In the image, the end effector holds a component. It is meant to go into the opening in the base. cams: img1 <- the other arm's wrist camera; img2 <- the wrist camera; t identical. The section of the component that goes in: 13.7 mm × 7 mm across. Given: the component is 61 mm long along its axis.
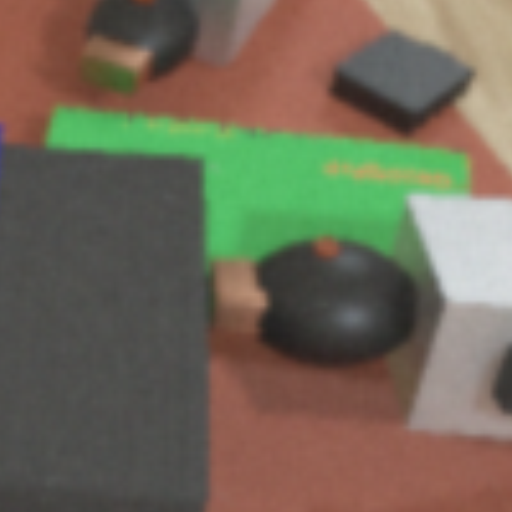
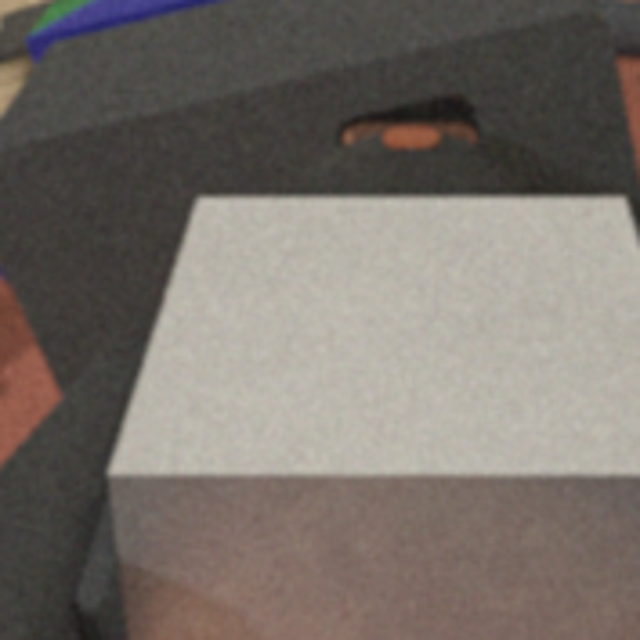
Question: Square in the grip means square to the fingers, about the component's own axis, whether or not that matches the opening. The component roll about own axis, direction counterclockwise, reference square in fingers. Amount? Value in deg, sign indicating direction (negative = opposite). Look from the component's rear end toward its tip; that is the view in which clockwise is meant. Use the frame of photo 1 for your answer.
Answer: 0

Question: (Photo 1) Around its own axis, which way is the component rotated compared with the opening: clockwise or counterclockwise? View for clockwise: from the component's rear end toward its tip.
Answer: clockwise
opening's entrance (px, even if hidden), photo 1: (195, 293)
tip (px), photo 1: (211, 294)
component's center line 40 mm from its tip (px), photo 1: (476, 313)
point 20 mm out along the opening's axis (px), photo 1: (326, 303)
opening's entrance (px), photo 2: (411, 144)
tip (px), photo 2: (411, 153)
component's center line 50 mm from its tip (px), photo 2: (411, 489)
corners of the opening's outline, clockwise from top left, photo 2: (334, 126), (470, 95), (487, 161), (355, 191)
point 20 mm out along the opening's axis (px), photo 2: (411, 241)
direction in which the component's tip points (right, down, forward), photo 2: [0.00, -0.40, 0.92]
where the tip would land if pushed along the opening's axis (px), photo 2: (411, 143)
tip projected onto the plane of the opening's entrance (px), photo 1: (195, 293)

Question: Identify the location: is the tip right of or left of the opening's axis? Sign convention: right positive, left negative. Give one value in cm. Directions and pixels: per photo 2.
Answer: 0.00
